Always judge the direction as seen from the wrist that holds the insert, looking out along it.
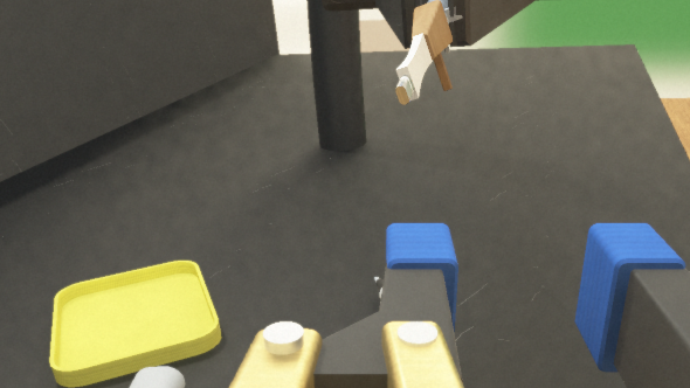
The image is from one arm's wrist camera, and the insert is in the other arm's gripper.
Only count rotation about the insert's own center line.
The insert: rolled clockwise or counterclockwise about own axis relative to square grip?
Clockwise

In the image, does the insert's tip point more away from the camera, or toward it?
Toward

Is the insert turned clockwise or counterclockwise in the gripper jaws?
Clockwise
